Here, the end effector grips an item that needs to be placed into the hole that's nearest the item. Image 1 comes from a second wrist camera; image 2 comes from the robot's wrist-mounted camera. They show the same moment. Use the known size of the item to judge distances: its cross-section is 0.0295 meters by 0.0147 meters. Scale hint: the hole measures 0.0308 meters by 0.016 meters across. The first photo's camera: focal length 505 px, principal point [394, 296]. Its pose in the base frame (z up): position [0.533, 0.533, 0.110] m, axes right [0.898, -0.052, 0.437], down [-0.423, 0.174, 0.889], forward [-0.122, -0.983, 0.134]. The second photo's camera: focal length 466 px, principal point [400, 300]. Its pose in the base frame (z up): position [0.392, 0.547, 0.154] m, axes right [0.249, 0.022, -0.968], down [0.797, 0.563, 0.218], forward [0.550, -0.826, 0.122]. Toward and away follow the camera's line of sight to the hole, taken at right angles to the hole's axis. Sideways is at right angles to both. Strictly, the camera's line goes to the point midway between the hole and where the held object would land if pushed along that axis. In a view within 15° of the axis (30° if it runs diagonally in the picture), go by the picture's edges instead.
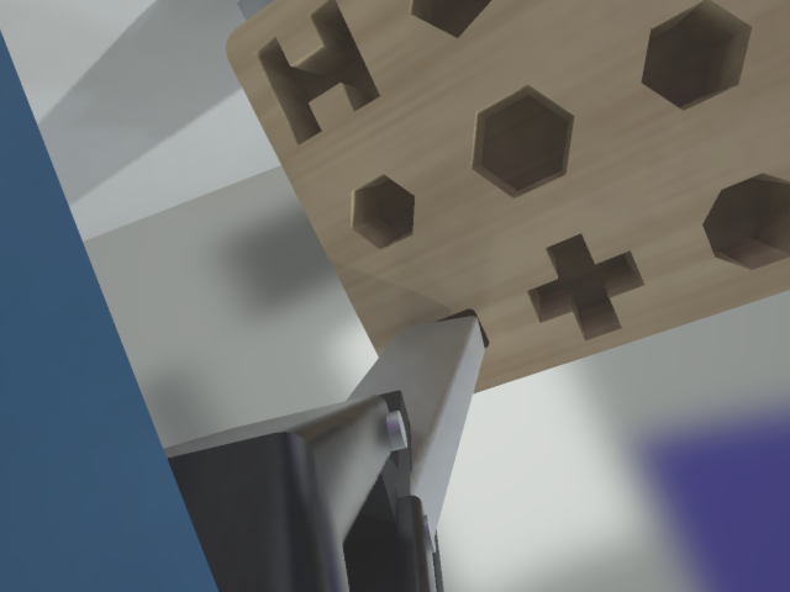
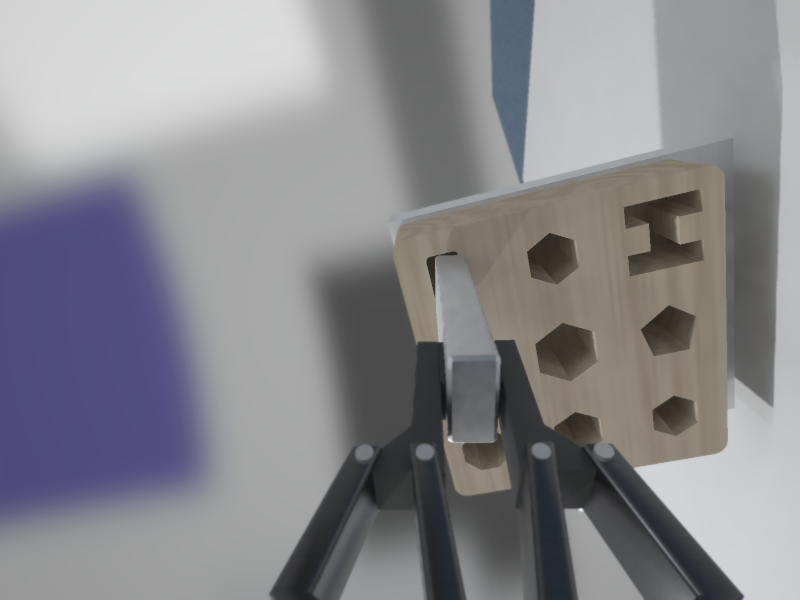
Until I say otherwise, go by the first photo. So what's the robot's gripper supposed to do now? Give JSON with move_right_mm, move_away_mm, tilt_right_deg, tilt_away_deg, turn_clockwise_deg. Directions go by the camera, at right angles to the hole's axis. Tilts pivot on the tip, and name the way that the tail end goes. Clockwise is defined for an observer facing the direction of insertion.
{"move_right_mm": 0.9, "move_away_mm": 0.7, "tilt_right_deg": 0, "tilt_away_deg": 0, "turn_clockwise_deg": -12}
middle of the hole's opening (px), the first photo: [443, 341]
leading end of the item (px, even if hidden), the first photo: [442, 339]
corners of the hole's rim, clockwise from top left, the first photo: [398, 336], [473, 306], [491, 346], [416, 373]
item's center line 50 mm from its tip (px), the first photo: [409, 402]
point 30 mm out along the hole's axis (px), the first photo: [427, 374]
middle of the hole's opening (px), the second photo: [447, 283]
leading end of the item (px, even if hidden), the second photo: [450, 283]
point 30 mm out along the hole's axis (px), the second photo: [451, 305]
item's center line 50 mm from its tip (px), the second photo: [458, 324]
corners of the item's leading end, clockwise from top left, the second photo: [437, 257], [462, 256], [462, 308], [438, 309]
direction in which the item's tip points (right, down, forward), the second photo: [0.04, -0.36, 0.93]
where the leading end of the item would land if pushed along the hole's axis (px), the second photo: [450, 282]
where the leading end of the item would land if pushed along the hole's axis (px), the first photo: [442, 338]
